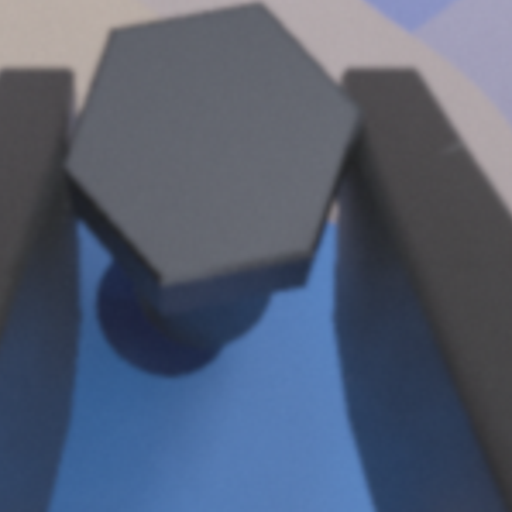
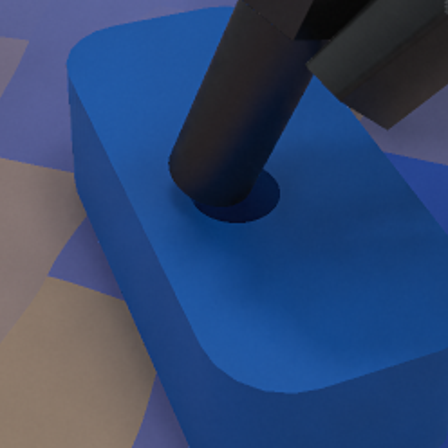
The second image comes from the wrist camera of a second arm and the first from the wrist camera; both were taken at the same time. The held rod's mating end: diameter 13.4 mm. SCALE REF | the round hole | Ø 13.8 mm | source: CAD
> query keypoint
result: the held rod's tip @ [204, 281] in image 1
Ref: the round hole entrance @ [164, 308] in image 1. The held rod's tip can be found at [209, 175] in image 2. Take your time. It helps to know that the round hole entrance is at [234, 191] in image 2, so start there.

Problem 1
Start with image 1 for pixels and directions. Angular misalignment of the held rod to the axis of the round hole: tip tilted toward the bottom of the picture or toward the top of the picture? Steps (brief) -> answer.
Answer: Tip at [204, 281]
50 mm back along its center line: [211, 142]
If it were straight, that would be at [396, 66]
The difference has a component of 83.9 px toward the bottom of the picture
At about 12.48 px/mm, that's 83.9 / 12.48 = 6.7 mm
Its rear end leans asin(6.7 / 50) = 8° that way, so its tip points toward the top of the picture
So: Up
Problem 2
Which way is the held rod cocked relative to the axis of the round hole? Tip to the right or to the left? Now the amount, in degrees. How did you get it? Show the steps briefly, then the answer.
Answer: Tip at [204, 281]
50 mm back along its center line: [211, 142]
If it were straight, that would be at [396, 66]
The difference has a component of 177.4 px to the left
At about 13.02 px/mm, that's 177.4 / 13.02 = 13.6 mm
Its rear end leans asin(13.6 / 50) = 16° that way, so its tip points to the right
So: 16° right
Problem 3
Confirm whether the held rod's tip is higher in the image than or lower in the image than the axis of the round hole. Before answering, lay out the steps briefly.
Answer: Tip at [204, 281], round hole at [164, 308]
Gap along the axis ≈ 2.2 mm
Pushed straight in, it lands at [197, 288]
Its miss has a component of 22.9 px toward the top of the picture
Scale that way ≈ 9.76 px/mm
Offset = 22.9 / 9.76 = 2.3 mm
So: Higher
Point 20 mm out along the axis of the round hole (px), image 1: [225, 238]
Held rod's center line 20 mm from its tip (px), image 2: [252, 86]
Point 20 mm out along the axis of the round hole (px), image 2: [240, 87]
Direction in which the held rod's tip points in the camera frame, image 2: [-0.31, 0.64, 0.71]
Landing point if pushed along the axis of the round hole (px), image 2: [208, 185]
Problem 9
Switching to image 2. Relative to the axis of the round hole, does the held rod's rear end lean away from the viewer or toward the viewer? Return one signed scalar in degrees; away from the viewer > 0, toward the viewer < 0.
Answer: -7
